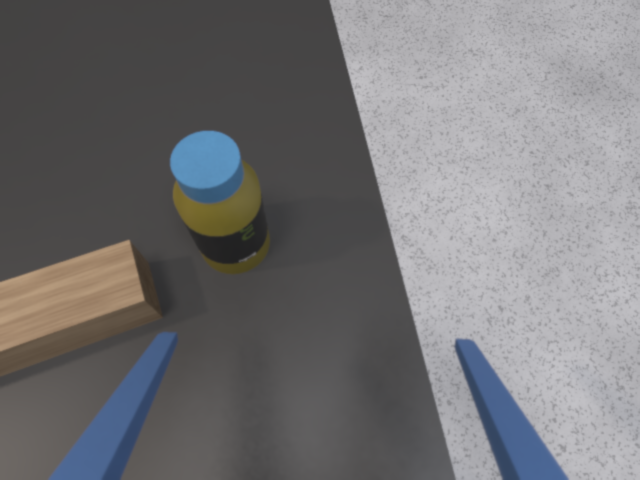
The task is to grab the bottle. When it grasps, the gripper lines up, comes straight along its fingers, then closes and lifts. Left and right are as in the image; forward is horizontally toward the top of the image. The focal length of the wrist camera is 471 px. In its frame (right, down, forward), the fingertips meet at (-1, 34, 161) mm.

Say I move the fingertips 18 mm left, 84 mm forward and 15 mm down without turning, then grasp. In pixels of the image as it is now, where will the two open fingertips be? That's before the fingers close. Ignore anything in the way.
(169, 156) and (382, 161)

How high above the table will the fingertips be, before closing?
65 mm

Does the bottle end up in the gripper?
Yes.

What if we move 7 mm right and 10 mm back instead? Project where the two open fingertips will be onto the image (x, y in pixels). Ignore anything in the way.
(193, 367) and (478, 373)

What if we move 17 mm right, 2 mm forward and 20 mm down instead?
(237, 343) and (484, 349)

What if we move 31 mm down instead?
(197, 355) and (434, 360)

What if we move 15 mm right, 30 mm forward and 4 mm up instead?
(227, 250) and (489, 256)

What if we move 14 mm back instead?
(172, 377) and (459, 384)
